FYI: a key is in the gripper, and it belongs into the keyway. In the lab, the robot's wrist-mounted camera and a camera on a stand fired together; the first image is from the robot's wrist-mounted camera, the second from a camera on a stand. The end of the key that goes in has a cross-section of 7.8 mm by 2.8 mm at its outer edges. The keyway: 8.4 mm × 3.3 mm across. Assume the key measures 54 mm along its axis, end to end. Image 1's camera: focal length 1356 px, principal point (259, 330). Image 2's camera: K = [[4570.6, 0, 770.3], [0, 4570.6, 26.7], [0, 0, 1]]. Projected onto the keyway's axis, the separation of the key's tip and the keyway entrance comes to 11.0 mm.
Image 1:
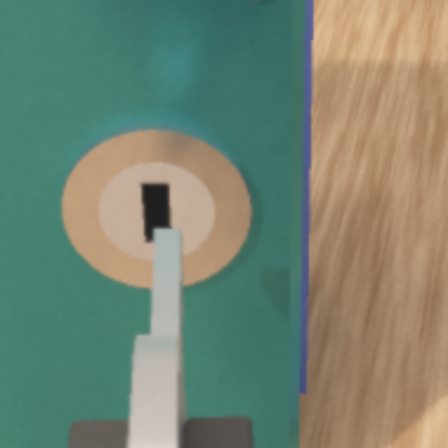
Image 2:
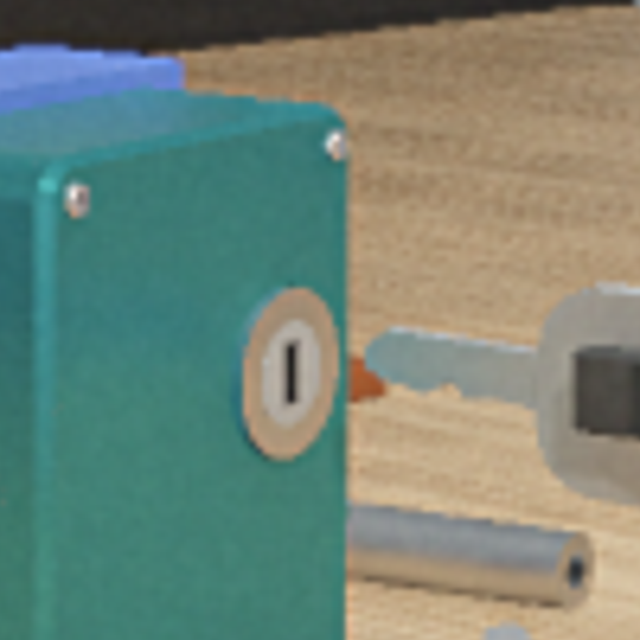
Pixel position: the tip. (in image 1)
(170, 241)
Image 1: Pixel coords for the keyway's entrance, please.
(156, 212)
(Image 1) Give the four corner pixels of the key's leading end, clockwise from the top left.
(157, 233), (182, 232), (182, 249), (158, 250)
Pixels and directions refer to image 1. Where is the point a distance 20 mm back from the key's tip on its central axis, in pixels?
(166, 360)
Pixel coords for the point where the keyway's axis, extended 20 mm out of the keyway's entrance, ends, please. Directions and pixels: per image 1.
(150, 315)
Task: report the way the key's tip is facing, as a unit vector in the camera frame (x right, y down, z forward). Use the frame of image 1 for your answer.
[-0.03, -0.64, 0.76]
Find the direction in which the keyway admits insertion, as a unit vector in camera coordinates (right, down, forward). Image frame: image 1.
[-0.03, -0.62, 0.79]
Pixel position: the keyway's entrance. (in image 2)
(291, 373)
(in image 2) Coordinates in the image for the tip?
(369, 354)
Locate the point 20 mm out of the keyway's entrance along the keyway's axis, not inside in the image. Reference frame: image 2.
(419, 389)
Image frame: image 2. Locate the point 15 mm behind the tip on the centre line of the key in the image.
(467, 370)
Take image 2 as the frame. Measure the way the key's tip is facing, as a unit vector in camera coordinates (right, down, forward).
[-0.88, -0.10, 0.46]
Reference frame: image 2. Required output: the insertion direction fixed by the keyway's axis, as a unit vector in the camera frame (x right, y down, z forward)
[-0.88, -0.07, 0.47]
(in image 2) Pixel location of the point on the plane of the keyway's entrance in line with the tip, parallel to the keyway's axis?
(300, 345)
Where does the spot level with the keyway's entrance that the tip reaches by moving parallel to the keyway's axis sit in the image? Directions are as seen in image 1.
(172, 188)
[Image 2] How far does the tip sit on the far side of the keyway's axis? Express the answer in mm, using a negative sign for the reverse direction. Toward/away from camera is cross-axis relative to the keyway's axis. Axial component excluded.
1
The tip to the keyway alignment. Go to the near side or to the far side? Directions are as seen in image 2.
near side
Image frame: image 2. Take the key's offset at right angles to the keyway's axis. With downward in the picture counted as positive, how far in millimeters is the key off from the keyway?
-4 mm
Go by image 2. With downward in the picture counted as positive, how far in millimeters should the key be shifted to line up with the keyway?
+4 mm
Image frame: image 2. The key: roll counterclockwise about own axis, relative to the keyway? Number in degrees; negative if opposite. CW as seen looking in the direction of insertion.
0
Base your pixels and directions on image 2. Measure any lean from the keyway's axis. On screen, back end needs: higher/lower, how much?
Higher, 2°
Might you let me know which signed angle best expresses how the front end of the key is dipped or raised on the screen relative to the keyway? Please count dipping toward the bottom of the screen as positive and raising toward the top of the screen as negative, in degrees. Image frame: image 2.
-2°
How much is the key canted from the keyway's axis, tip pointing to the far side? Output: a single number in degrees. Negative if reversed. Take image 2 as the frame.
-1
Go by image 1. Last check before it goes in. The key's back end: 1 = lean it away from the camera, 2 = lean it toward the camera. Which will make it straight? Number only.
2
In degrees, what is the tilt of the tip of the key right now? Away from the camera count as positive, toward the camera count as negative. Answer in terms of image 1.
-2°
